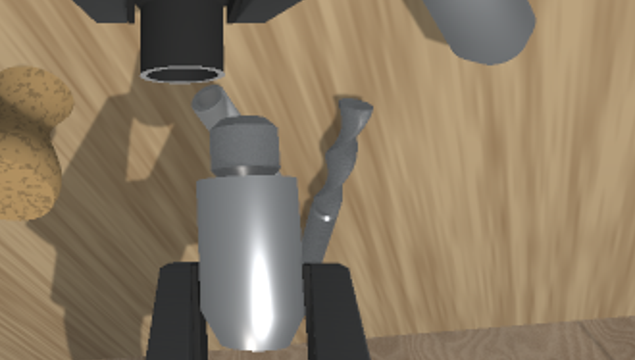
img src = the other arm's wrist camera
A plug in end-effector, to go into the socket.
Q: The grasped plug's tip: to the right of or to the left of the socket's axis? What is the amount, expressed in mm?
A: 13 mm right
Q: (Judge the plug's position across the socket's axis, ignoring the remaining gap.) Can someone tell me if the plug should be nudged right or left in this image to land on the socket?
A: It should be nudged left.
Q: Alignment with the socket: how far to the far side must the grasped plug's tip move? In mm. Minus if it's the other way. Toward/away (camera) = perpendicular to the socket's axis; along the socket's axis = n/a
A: -9
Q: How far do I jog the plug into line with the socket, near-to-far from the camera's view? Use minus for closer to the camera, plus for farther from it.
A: -9 mm
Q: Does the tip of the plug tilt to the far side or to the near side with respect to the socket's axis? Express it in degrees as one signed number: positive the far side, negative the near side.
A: 4
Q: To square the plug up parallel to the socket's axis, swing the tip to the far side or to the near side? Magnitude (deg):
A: 4° to the near side
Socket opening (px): (182, 75)
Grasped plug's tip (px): (242, 120)
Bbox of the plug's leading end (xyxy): [219, 115, 266, 124]
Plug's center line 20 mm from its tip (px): (247, 207)
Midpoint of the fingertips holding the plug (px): (250, 263)
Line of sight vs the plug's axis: 79°
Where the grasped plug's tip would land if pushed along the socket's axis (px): (241, 81)
